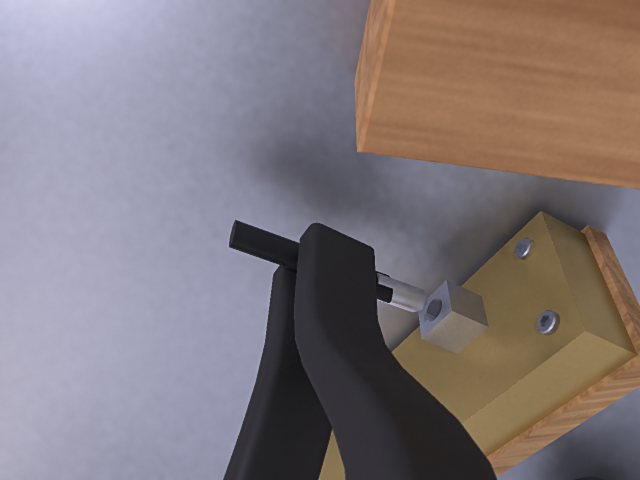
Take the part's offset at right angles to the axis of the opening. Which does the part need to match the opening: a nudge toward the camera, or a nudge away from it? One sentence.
It needs a nudge toward the camera.

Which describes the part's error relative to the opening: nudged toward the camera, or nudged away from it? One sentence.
It's nudged away from the camera.

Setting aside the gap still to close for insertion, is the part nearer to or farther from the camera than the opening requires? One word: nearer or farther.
farther

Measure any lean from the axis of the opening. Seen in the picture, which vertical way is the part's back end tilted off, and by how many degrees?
Down, 4°

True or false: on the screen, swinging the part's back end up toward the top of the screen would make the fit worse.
False

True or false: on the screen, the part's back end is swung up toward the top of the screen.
False

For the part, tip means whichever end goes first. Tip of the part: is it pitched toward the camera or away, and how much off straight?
Toward, 4°

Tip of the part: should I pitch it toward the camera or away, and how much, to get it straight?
Away, 4°

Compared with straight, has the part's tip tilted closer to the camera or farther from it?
Closer to the camera.

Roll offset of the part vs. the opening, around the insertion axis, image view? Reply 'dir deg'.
ccw 8

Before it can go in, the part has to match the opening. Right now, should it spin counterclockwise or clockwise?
clockwise
